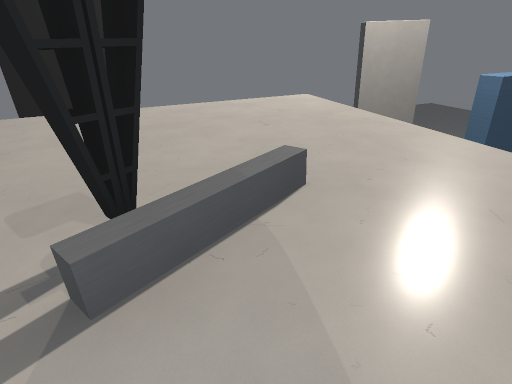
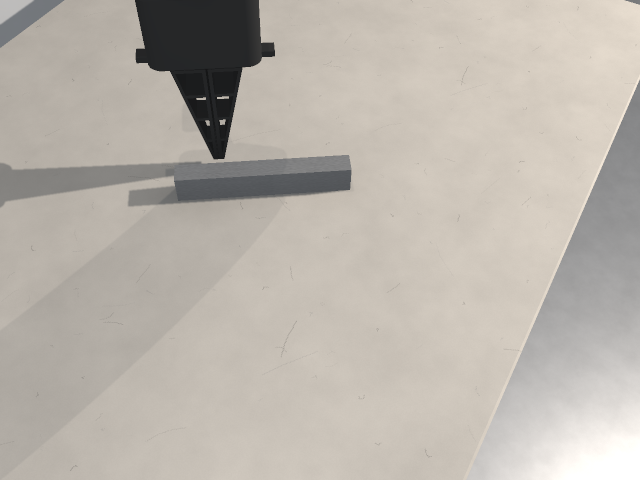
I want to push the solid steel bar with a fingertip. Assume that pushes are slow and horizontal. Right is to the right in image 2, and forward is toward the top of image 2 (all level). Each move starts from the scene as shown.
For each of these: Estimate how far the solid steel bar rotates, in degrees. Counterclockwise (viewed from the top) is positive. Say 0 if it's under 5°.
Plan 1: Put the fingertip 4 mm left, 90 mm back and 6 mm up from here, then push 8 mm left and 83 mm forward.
-26
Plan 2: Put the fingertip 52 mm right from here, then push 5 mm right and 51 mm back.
-29
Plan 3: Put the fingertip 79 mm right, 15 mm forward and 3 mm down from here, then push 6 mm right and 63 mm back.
-28
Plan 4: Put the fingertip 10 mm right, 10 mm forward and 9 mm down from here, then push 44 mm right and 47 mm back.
0
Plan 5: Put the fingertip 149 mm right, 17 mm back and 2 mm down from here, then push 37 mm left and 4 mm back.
0
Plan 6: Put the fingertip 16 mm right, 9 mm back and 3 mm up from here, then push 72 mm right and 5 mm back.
0
